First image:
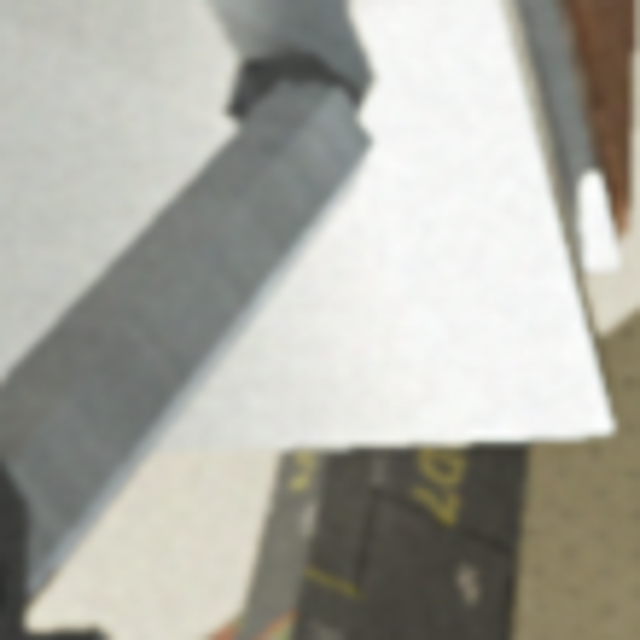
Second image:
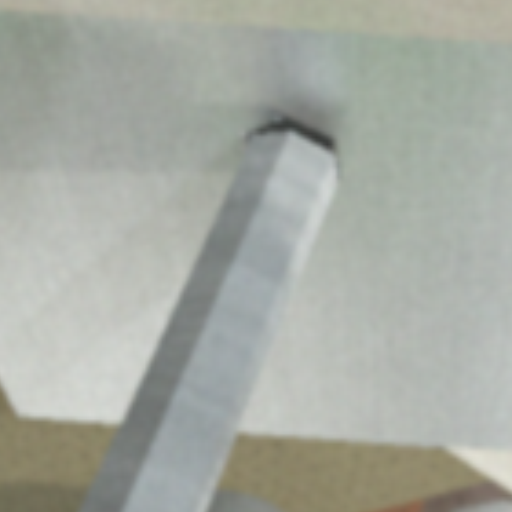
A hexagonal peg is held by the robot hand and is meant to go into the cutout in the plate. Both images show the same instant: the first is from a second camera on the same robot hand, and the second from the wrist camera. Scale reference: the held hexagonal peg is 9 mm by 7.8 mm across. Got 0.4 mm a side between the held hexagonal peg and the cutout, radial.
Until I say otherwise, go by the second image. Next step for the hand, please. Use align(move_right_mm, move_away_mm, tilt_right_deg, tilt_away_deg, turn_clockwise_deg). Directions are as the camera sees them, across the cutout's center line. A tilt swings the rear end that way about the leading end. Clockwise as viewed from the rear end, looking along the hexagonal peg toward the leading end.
align(-0.5, 2.1, 9, -16, -1)
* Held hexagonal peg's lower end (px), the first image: (320, 133)
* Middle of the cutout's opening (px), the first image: (294, 106)
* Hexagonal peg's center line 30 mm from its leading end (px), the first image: (56, 443)
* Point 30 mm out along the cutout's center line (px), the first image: (182, 496)
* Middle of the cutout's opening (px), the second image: (290, 157)
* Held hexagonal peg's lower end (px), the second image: (296, 157)
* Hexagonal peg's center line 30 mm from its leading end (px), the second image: (162, 469)
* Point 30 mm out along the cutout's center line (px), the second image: (224, 439)
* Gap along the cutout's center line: 1.8 mm
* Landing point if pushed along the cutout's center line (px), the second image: (299, 143)
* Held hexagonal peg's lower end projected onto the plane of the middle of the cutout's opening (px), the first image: (325, 114)
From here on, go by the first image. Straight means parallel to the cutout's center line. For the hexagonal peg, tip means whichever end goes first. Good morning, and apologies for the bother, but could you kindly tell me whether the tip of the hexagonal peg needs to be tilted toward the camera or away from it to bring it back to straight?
Toward
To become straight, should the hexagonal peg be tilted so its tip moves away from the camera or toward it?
It should be tilted so its tip moves toward the camera.
